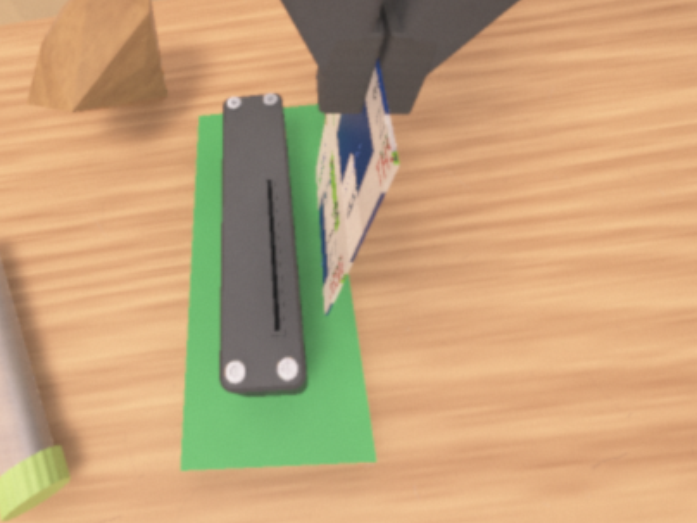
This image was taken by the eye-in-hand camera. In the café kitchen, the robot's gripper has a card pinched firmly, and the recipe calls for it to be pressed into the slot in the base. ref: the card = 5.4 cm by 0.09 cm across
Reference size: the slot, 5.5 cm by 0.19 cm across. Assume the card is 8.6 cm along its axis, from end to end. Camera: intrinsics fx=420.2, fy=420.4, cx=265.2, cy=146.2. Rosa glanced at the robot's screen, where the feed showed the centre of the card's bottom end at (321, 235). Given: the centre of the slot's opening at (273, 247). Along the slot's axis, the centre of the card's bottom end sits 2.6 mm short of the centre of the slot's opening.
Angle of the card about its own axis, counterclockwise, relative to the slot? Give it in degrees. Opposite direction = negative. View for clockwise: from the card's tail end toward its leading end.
-4

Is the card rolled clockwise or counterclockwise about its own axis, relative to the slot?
clockwise

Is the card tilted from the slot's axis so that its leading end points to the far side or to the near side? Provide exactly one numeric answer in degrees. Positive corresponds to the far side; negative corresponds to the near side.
-3

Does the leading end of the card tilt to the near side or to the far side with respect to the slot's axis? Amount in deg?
3° to the near side

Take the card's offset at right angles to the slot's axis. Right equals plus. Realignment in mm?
-17.4 mm

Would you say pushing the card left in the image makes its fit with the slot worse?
No

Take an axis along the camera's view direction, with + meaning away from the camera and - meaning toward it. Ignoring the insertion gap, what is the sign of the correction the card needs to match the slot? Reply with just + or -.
-

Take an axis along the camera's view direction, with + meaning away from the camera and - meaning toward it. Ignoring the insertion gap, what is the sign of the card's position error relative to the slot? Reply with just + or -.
+

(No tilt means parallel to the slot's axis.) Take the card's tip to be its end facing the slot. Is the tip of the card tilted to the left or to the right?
The tip is tilted to the left.

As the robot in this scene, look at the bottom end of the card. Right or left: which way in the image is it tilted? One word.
left
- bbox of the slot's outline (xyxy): [266, 180, 280, 329]
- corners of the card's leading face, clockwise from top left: (316, 173), (318, 173), (327, 311), (324, 311)
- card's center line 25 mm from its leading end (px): (330, 200)
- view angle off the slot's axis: 20°
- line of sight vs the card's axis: 25°
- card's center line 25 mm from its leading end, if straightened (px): (322, 205)
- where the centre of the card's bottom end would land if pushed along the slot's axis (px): (321, 237)
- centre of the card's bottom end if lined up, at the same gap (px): (272, 245)
